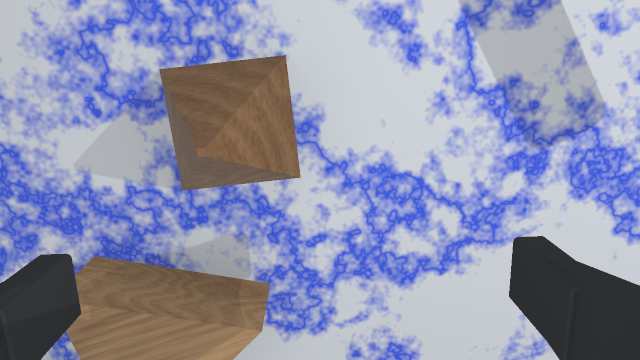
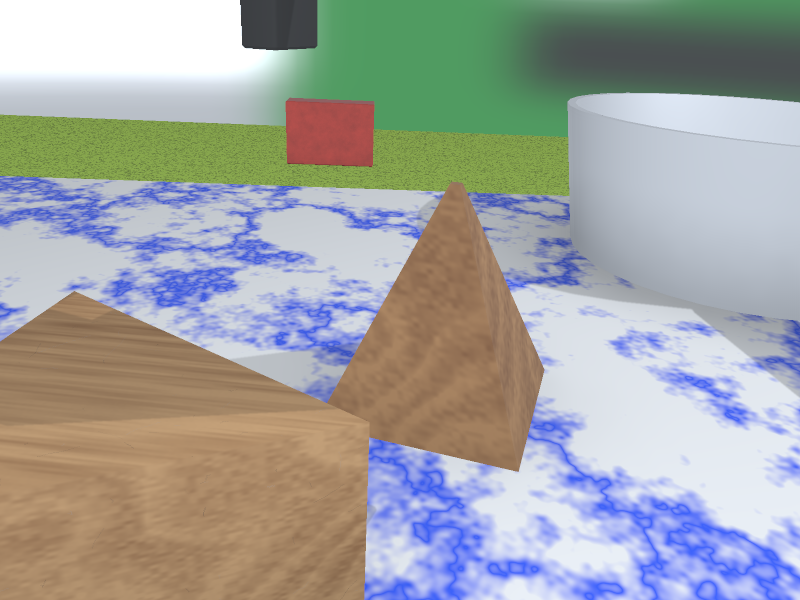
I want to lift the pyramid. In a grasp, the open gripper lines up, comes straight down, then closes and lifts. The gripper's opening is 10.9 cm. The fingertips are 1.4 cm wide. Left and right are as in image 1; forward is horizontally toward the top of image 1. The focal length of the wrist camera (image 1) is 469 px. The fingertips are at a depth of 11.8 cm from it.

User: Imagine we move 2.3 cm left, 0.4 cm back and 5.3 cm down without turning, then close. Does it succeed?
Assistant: No
